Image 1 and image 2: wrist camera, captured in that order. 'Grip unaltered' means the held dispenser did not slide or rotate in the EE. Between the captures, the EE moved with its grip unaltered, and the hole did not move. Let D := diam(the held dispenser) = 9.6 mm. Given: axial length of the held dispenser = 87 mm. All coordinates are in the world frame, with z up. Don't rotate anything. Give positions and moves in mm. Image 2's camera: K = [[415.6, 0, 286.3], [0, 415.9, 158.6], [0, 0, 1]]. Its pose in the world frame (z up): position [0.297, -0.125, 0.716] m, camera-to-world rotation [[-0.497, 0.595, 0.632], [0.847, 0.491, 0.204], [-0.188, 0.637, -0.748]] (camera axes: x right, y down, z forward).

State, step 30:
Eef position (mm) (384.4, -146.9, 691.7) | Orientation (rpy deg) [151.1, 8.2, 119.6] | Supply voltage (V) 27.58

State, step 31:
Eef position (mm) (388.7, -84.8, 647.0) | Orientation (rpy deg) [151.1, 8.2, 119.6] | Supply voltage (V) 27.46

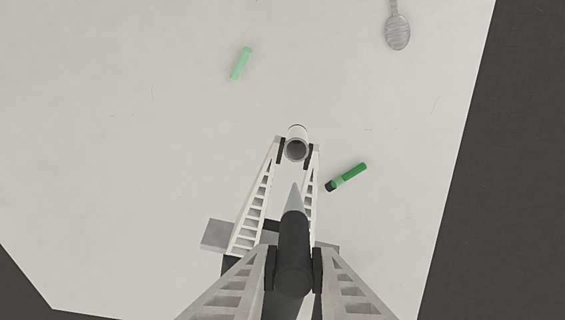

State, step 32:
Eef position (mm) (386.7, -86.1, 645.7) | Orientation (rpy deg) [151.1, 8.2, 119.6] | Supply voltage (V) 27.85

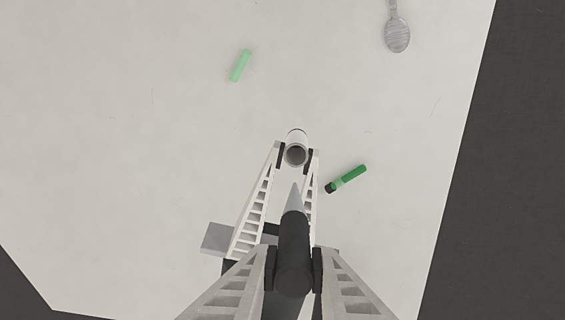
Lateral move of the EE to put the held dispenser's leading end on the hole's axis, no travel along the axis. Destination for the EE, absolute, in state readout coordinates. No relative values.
(380.3, -90.5, 641.6)
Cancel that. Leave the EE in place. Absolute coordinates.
(386.7, -86.1, 645.7)
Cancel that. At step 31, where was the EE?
(388.7, -84.8, 647.0)
